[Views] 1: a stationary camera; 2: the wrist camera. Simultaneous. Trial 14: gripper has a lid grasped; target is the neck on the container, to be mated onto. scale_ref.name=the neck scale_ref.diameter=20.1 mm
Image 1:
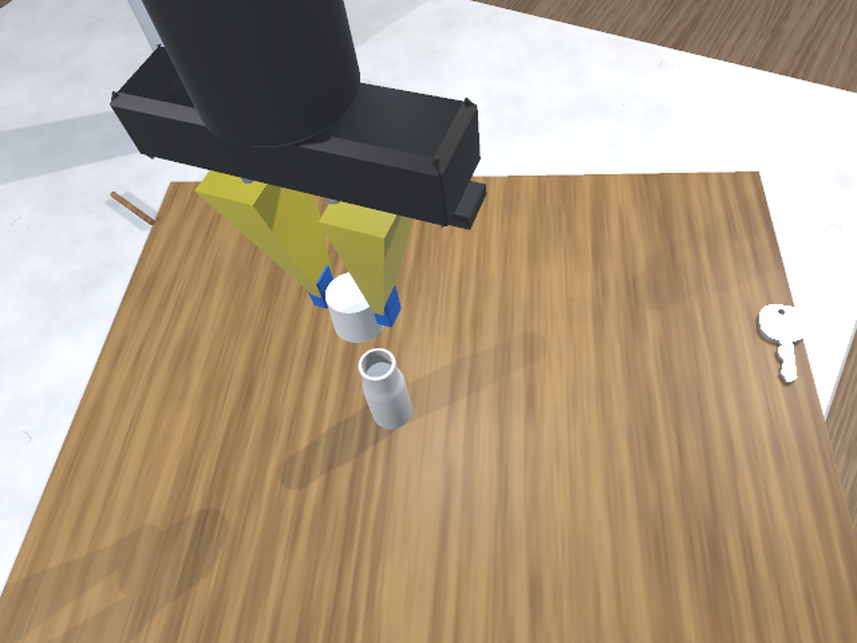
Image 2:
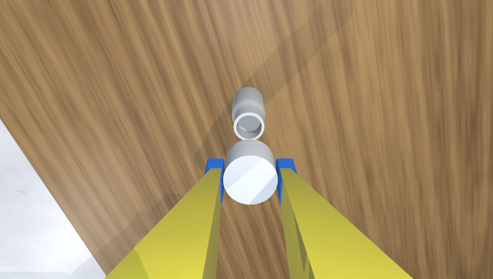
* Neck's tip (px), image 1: [376, 363]
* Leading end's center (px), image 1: [360, 322]
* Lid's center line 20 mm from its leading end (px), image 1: [353, 294]
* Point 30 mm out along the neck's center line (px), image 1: [366, 333]
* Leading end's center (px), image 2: [249, 161]
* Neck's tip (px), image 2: [249, 127]
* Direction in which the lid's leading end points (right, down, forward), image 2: [0.01, -0.33, 0.94]
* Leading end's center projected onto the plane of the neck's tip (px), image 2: [249, 130]
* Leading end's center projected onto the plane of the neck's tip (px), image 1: [375, 366]
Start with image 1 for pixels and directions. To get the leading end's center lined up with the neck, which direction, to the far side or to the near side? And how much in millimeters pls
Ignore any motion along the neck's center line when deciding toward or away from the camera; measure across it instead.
Far side, 1 mm
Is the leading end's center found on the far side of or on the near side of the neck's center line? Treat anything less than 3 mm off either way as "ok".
ok
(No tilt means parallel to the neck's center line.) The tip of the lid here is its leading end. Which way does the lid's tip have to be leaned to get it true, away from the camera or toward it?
Away
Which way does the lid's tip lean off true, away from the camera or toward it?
Toward
